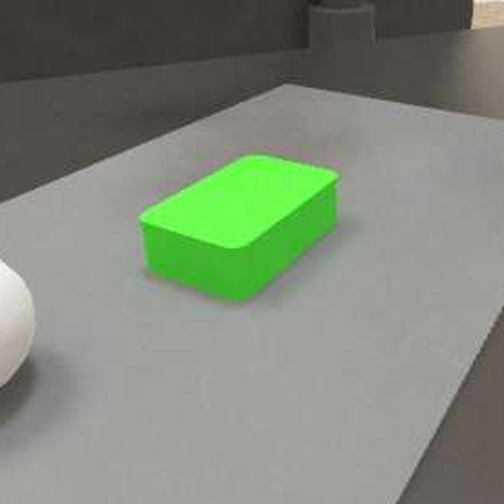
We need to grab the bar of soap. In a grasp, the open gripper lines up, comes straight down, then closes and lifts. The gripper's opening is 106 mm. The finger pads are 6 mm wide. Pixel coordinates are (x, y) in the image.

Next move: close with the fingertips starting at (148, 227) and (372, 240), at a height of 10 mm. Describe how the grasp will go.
It's held firmly, and lifts cleanly.
